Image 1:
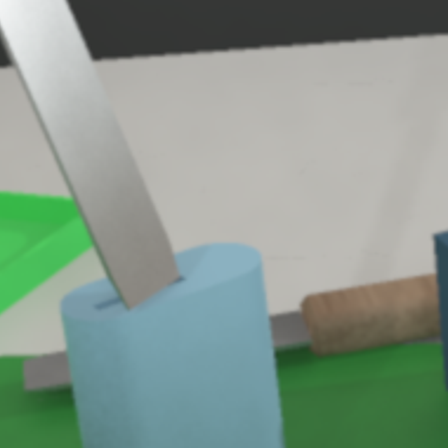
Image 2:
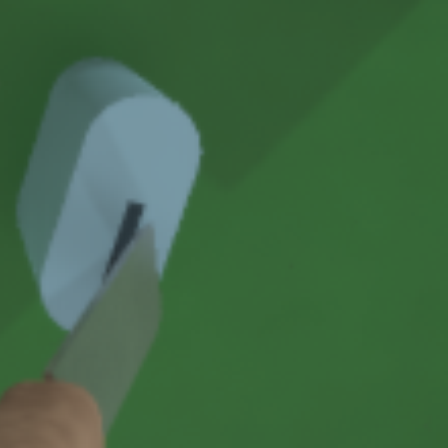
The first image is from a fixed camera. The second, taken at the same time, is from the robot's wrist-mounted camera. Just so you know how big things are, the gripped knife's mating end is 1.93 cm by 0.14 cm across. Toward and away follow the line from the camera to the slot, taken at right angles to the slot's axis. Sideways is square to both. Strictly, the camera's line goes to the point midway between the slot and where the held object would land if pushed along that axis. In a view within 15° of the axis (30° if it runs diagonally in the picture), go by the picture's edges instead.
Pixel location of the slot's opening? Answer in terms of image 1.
(140, 292)
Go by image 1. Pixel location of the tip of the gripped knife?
(154, 293)
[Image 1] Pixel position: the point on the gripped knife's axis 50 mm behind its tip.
(56, 71)
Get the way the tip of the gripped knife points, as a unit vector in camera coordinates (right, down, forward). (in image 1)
[0.38, 0.91, 0.17]
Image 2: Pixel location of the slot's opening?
(118, 256)
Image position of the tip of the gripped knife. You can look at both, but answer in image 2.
(155, 268)
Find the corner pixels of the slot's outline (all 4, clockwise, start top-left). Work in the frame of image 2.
(128, 200), (145, 204), (109, 311), (93, 306)
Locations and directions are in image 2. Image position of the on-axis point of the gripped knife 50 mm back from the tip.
(96, 370)
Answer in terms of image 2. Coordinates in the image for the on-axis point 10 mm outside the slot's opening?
(127, 271)
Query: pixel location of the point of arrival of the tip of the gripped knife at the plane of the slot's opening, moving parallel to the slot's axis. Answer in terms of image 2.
(153, 265)
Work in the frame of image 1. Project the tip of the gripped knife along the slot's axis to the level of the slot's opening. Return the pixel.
(155, 301)
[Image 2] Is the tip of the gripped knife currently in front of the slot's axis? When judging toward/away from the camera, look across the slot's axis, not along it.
No
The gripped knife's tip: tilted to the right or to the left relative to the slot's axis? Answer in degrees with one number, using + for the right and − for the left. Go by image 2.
18
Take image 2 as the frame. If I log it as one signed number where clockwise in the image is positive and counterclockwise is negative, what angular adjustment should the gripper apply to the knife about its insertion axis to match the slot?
24°
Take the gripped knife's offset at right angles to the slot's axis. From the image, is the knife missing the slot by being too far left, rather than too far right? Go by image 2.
No
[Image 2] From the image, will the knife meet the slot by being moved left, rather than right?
Yes
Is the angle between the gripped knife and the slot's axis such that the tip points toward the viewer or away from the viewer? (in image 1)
Toward
